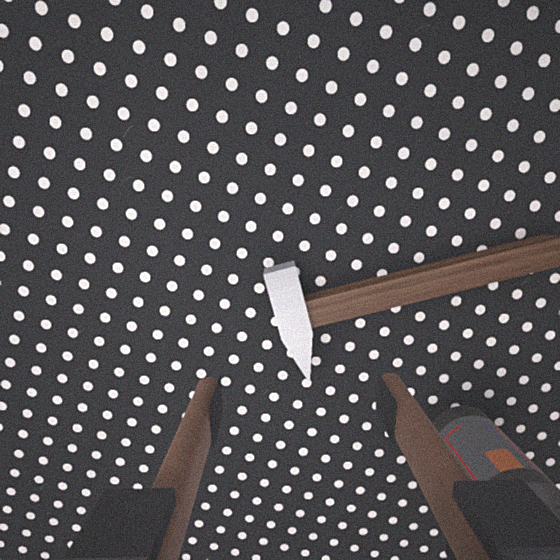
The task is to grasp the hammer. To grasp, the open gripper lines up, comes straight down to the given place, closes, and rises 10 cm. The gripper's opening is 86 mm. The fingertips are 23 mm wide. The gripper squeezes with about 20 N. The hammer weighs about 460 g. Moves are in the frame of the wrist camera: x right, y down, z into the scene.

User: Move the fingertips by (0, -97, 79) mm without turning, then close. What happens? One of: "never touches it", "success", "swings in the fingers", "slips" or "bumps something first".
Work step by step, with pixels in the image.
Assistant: Open fingertips: (240, 239) and (346, 237)
Their height above the table: 9 mm
Way in: clear.
Between the pads: nothing. They close 8 mm to the side of it.
Answer: never touches it
